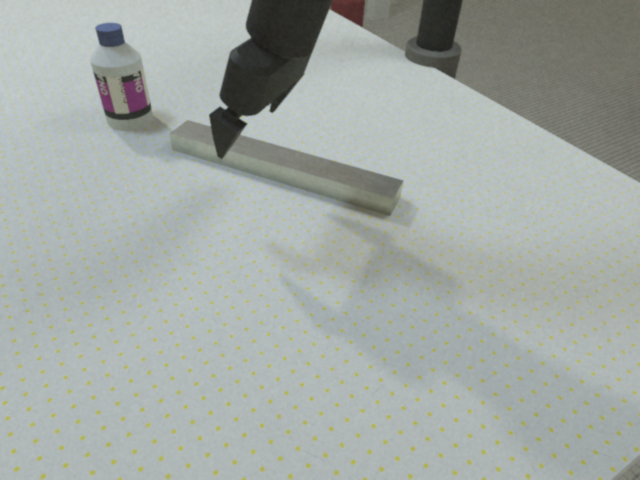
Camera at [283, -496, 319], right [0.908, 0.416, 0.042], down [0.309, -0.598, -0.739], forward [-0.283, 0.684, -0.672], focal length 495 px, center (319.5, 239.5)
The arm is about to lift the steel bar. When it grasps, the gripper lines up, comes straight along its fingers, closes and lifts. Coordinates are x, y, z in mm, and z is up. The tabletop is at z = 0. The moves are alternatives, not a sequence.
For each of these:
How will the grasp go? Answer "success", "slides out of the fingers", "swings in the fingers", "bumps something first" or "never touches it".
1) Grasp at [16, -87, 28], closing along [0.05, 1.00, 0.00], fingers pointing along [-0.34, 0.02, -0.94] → never touches it
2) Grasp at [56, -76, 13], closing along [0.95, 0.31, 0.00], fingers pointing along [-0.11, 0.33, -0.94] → bumps something first
